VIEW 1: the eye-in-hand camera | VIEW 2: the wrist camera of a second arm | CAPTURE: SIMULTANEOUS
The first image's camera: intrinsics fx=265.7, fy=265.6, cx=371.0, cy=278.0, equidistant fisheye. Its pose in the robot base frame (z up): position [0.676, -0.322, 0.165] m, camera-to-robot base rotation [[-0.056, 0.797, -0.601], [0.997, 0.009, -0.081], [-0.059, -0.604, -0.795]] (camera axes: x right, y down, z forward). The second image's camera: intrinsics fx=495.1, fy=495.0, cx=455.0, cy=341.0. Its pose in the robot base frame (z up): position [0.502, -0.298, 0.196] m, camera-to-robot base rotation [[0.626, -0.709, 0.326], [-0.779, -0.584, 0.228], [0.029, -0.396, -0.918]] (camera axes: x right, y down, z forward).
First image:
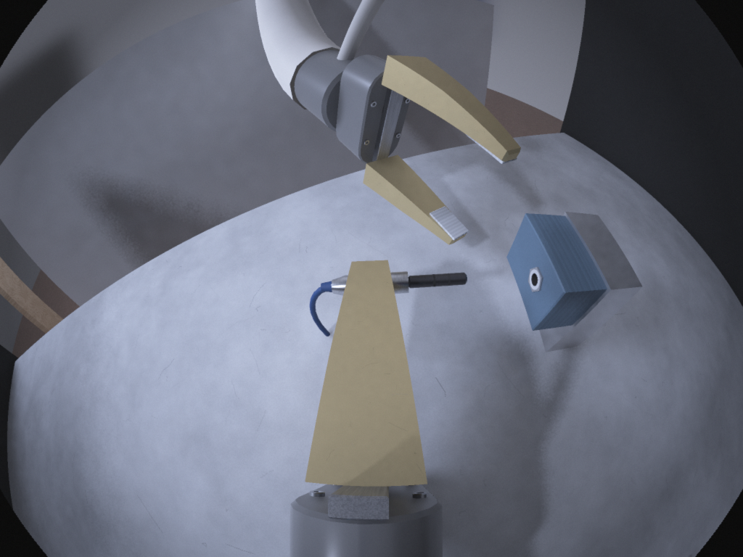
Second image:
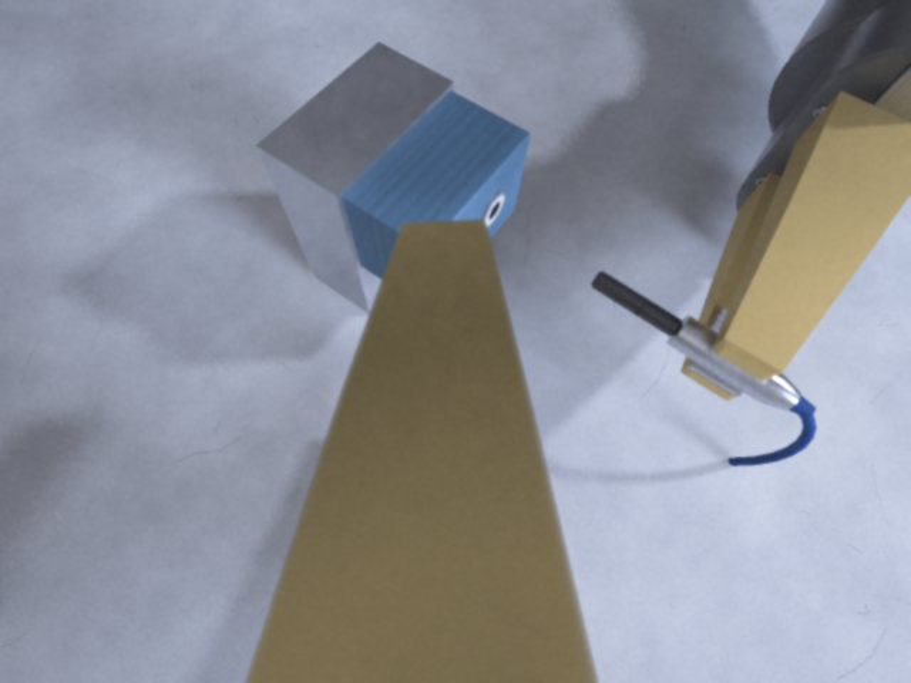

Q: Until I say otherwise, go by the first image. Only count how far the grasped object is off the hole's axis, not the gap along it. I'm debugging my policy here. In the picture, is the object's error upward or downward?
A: Upward
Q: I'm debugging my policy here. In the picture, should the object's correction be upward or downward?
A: Downward
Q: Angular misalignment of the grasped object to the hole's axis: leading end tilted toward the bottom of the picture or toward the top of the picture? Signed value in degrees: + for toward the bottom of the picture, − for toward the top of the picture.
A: -1
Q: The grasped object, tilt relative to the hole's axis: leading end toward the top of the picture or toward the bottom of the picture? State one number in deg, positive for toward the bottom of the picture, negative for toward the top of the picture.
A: -1
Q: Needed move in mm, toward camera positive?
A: 1.5 mm
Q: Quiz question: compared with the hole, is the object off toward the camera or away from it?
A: Away from it
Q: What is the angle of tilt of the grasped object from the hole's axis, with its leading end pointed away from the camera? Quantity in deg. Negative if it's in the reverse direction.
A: -2
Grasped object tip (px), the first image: (466, 278)
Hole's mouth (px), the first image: (534, 279)
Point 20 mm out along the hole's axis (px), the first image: (503, 281)
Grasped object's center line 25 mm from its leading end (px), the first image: (417, 281)
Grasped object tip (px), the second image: (594, 277)
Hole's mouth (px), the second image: (494, 210)
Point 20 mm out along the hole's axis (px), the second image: (544, 240)
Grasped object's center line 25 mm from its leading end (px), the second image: (663, 320)
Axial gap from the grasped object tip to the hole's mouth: 40.6 mm
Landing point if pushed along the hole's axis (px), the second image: (490, 215)
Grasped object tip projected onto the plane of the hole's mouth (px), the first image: (533, 275)
